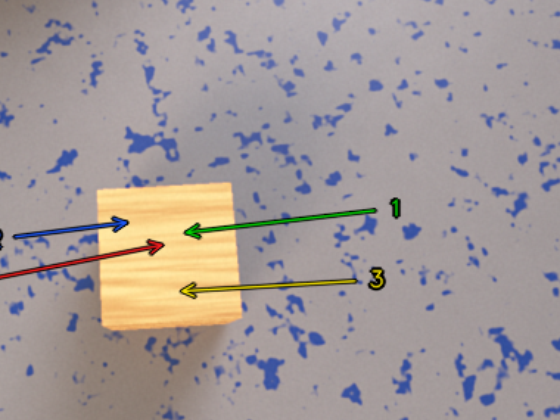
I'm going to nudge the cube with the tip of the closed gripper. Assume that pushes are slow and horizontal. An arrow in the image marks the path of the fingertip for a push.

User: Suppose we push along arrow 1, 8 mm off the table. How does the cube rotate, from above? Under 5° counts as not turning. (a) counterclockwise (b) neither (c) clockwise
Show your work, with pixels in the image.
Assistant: The push goes from (374, 210) to (186, 232).
In the image, it goes mostly left.
The center of mass is at (167, 262).
The push's line passes above the center of mass.
Pushing left, above the center of mass, turns it counterclockwise.
Answer: a
